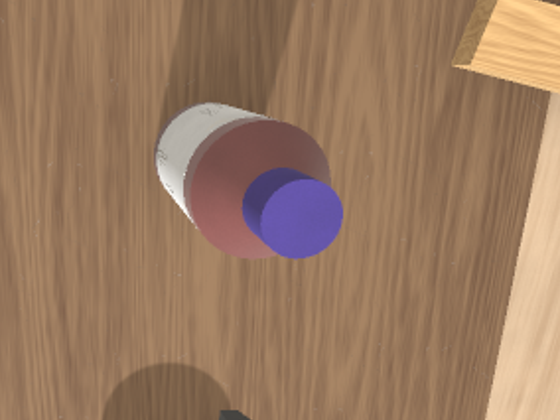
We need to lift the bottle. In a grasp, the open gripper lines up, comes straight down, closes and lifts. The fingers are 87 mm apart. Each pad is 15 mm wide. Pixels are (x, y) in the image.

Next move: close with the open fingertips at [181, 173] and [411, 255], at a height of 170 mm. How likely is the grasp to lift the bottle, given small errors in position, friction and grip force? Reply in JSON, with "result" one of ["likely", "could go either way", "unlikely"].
{"result": "could go either way"}
